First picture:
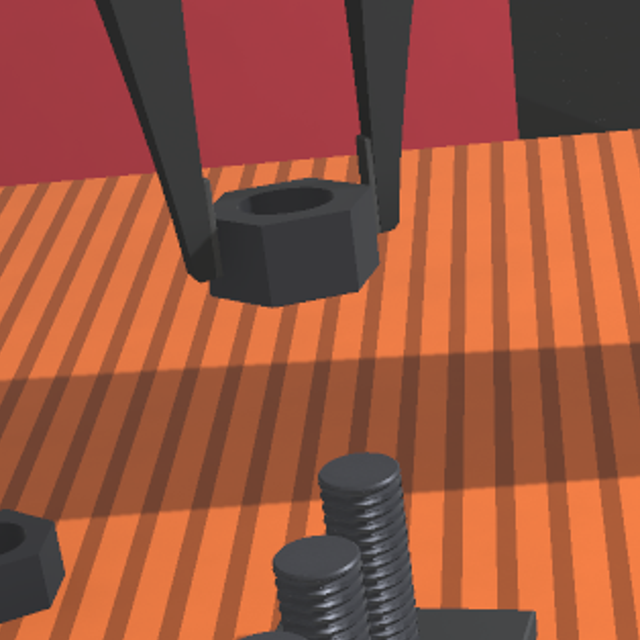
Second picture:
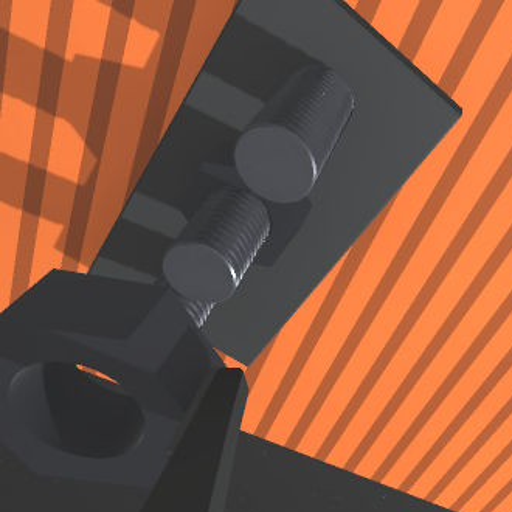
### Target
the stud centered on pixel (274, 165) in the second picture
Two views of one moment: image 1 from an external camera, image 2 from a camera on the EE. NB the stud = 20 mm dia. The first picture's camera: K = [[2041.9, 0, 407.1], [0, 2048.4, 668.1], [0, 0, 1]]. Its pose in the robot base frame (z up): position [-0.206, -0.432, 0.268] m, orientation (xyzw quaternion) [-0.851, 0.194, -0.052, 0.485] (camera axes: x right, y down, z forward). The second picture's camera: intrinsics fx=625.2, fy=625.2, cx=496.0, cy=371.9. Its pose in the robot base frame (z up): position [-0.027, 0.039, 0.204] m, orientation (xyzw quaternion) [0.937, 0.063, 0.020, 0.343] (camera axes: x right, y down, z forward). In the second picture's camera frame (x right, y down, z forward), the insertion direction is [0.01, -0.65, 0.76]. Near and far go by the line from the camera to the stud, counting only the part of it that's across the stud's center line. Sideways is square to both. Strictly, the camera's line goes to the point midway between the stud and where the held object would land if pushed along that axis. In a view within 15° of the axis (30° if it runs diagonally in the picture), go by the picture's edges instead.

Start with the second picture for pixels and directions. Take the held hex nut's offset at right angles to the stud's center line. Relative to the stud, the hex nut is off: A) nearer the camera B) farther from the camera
B
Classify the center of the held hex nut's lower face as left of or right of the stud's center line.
Left
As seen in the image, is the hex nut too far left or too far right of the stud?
Too far left
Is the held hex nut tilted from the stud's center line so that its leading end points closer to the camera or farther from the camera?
Farther
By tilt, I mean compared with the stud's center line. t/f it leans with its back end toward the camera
true
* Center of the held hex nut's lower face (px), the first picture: [296, 280]
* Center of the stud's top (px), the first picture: [358, 469]
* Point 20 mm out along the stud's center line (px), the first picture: [348, 390]
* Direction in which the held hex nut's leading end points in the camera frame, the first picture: [0.10, 0.88, 0.46]
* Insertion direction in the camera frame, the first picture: [0.10, 0.85, 0.52]
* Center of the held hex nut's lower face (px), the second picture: [125, 353]
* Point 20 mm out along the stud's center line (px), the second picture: [248, 202]
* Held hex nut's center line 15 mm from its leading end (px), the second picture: [84, 405]
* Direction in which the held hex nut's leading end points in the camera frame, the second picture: [-0.03, -0.59, 0.81]
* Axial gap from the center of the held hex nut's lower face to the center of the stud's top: 54 mm
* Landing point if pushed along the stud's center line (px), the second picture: [225, 218]
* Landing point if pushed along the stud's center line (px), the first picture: [327, 511]
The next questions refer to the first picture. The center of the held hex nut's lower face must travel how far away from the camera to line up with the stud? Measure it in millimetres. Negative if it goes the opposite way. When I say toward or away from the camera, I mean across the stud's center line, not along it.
19
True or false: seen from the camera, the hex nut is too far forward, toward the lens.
True
